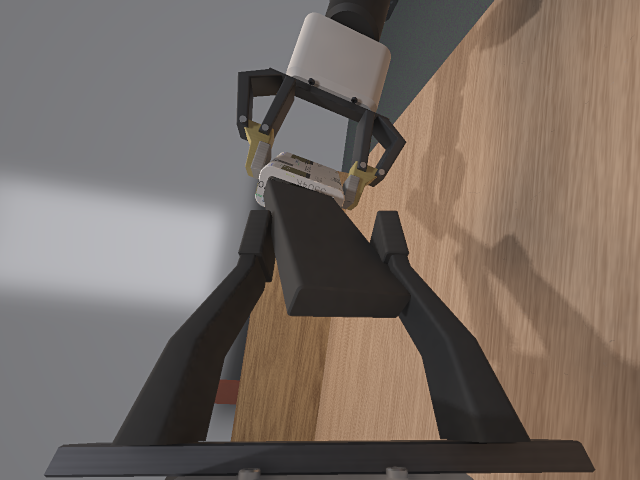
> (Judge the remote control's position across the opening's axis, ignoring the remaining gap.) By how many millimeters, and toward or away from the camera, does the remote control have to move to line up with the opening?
3 mm away from the camera.
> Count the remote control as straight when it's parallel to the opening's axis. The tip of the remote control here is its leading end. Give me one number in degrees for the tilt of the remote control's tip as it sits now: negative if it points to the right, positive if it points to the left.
+17.6°
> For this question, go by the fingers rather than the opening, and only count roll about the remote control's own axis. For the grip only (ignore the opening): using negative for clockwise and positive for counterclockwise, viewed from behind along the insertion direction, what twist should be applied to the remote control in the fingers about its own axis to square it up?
21.3°
